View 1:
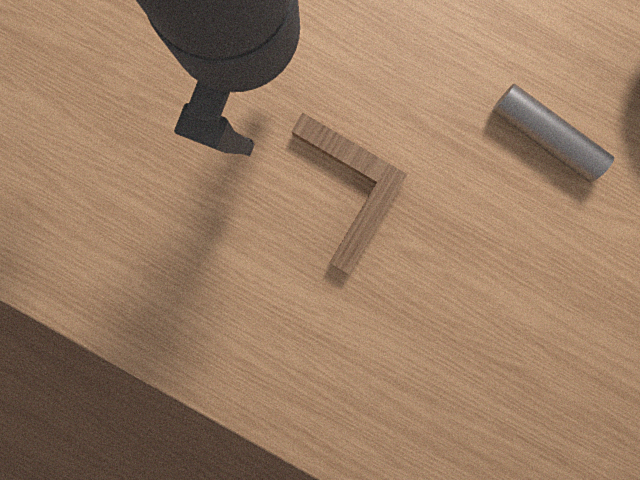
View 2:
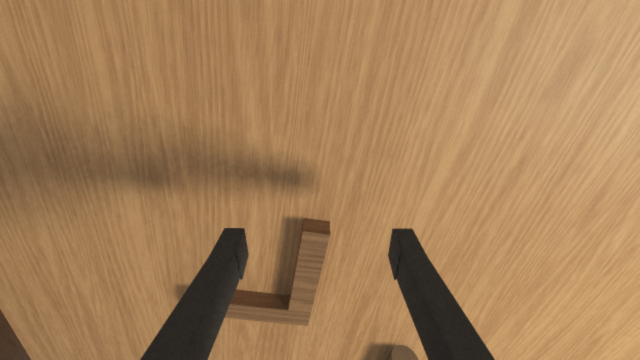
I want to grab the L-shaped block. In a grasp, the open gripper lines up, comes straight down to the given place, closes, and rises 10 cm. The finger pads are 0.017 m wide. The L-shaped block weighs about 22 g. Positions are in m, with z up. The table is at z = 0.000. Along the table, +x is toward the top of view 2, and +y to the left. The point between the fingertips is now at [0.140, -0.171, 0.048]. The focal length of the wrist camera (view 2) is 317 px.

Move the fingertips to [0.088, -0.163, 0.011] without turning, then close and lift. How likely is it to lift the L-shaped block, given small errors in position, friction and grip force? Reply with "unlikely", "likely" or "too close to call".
too close to call
